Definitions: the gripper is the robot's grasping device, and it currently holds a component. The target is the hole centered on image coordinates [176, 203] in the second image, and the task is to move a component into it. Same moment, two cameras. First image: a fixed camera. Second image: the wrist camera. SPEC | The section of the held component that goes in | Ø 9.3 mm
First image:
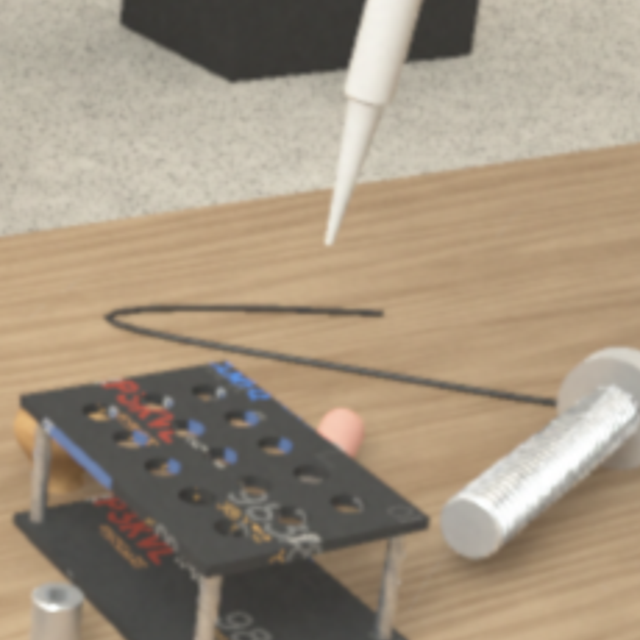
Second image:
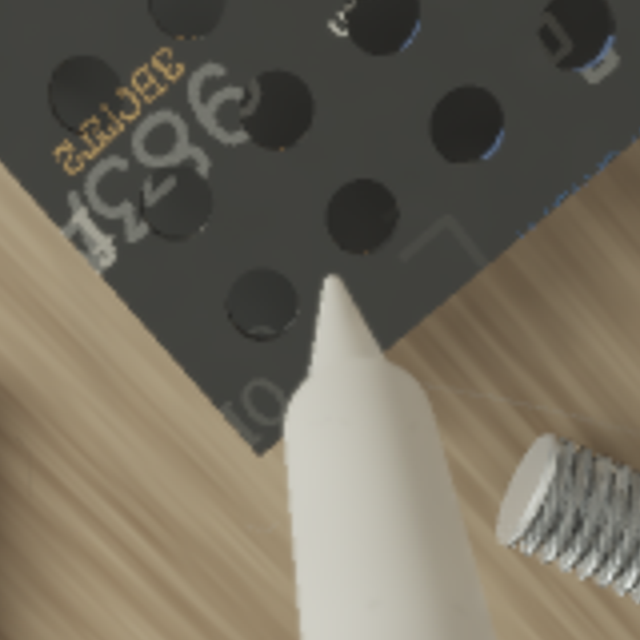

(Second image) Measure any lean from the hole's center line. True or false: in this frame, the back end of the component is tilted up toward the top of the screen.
False
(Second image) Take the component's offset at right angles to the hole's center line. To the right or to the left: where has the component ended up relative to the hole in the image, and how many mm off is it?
To the right, 19.2 mm
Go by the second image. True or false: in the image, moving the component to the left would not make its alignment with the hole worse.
True
